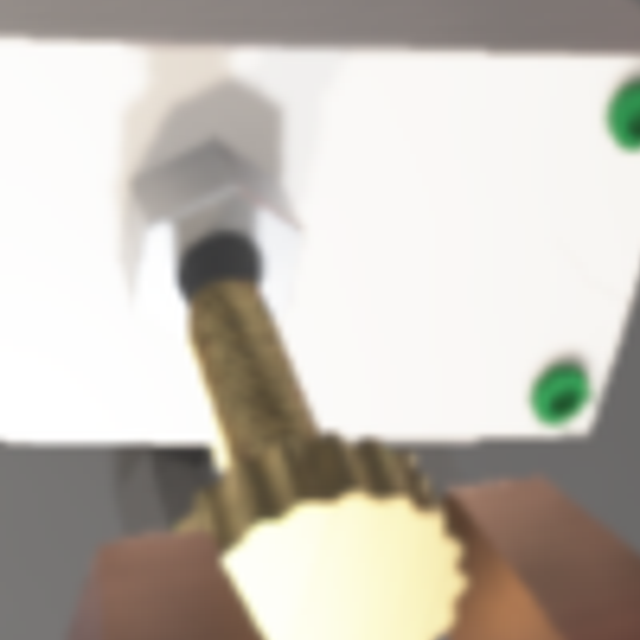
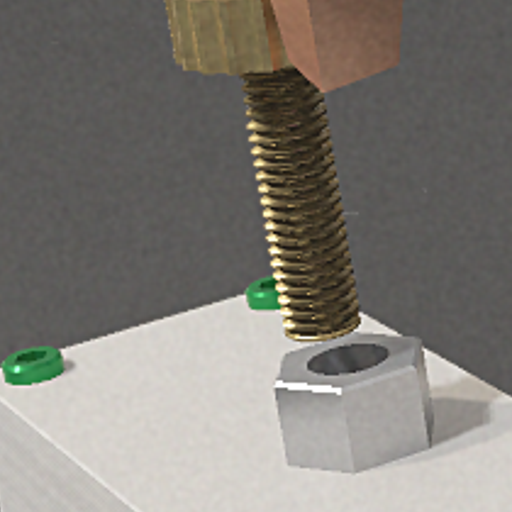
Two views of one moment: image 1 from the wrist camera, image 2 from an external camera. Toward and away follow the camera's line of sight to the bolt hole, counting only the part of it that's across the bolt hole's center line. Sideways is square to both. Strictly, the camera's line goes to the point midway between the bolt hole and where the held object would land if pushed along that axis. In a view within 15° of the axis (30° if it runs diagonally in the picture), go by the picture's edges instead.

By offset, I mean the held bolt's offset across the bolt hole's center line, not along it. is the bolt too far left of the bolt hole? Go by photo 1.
yes

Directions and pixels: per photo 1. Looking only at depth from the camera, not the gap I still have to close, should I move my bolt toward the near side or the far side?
Toward the near side.

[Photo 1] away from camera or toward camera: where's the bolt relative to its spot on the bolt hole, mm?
away from camera, 1.8 mm

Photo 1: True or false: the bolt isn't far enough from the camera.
False
